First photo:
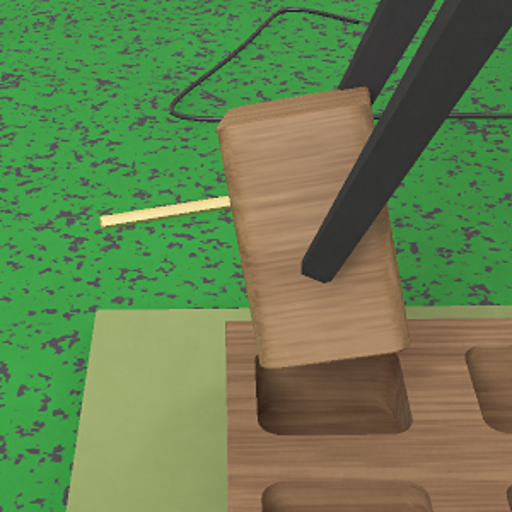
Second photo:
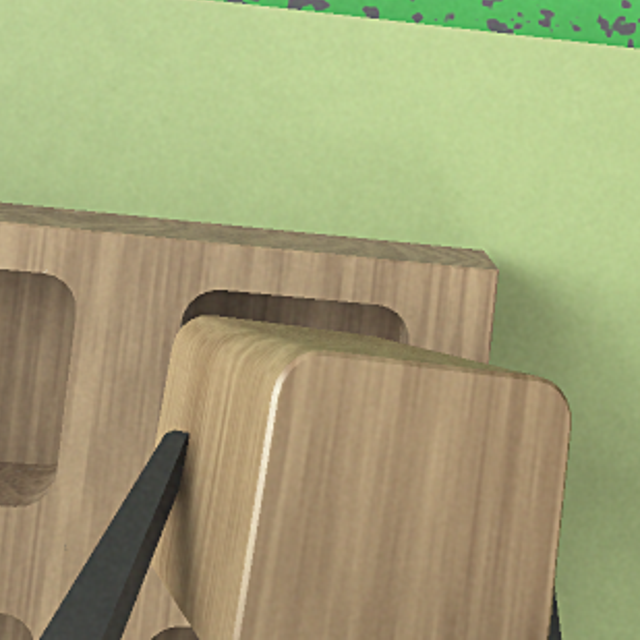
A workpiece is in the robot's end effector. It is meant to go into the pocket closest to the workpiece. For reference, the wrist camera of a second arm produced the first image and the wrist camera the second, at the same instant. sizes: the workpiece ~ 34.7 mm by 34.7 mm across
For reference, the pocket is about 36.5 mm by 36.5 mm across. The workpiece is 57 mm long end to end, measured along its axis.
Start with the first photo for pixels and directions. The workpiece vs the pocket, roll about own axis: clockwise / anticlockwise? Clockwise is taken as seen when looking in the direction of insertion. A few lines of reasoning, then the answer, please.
Across its leading end, its midline runs from (265, 348) to (405, 329)
Matched to the pocket, that would run from (265, 350) to (405, 327)
So it's rolled about 4° clockwise
Answer: Clockwise
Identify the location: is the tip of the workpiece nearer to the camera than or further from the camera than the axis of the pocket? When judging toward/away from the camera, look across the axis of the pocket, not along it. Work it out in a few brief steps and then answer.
The first photo: leading end at (335, 338), pocket at (330, 388)
The second photo: leading end at (273, 446), pocket at (286, 412)
Let g be the gap along the axis, d the offset away from the first photo's camera, and s the offset to the right in the first photo
s ≈ 0.8 mm
In the first photo it looks 11.8 mm out along the axis: 0.81 g + 0.58 d = 11.8
In the second photo it looks -1.3 mm across the axis (right is positive): 1.0 d - 0.08 s = -1.3
Solving: g = 15.5 mm, d = -1.2 mm
Answer: Nearer
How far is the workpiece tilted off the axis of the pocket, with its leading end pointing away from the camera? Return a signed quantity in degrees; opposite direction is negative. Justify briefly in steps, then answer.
If it were straight, the workpiece would be seen about 57° from end-on
It's seen about 73° from end-on
Its back end leans 73 - 57 = 16° further from the camera, so its leading end points nearer to the camera
Answer: -16
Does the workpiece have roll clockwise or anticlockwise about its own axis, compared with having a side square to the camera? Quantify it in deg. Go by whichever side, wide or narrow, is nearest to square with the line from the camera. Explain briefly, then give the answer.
Across its leading end, its midline runs from (265, 348) to (405, 329)
Square to the camera, that would run from (265, 350) to (405, 327)
So it's rolled about 3° clockwise
Answer: 3 degrees clockwise
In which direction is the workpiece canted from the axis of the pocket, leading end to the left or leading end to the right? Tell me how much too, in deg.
11 degrees right
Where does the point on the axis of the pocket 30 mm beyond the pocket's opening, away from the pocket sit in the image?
(333, 283)
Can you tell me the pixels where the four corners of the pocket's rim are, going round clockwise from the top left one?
(253, 347), (396, 346), (416, 434), (258, 435)
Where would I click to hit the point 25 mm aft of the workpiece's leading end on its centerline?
(317, 238)
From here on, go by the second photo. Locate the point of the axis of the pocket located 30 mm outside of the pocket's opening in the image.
(278, 477)
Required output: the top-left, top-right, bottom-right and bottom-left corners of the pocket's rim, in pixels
(185, 286), (413, 308), (387, 536), (157, 518)
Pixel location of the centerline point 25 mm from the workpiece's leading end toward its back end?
(323, 478)
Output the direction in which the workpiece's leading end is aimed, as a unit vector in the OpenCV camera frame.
[-0.38, 0.16, 0.91]
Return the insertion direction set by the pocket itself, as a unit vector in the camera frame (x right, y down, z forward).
[-0.08, 0.03, 1.00]
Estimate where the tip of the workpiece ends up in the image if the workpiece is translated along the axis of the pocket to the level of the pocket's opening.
(278, 415)
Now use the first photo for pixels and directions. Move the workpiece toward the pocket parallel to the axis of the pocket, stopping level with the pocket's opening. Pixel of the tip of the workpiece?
(333, 391)
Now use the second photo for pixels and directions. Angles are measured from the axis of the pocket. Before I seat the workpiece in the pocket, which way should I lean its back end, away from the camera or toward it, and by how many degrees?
Away from the camera, by 10 degrees.
